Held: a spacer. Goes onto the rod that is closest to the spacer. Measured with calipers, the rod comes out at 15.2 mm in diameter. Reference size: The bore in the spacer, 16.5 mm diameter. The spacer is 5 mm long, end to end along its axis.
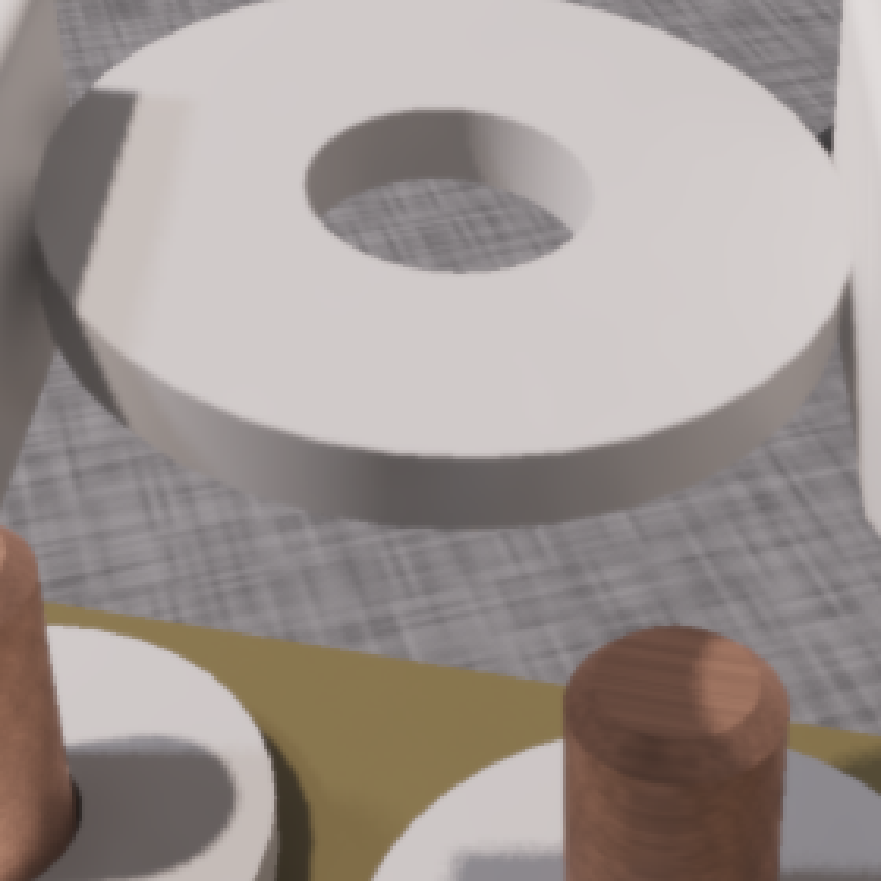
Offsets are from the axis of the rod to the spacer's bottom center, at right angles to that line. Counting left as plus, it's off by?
14.3 mm

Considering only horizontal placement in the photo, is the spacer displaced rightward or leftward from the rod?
It's displaced leftward.

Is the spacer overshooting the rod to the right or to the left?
left

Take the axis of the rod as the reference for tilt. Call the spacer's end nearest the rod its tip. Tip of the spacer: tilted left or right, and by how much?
Left by 5°

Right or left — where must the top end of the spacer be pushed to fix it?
It must be pushed to the left.

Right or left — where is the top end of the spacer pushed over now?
It is pushed over to the right.

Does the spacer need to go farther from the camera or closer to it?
Farther from the camera, by 2.1 mm.

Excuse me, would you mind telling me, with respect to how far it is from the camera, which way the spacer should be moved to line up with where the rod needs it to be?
Farther from the camera

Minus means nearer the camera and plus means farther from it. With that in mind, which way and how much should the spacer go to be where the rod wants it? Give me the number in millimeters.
+2.1 mm

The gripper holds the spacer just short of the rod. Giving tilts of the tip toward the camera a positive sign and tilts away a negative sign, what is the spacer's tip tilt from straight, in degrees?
-5°

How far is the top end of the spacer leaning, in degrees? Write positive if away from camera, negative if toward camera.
-5°

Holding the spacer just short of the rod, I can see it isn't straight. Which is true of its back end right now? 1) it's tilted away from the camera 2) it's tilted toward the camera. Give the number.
2
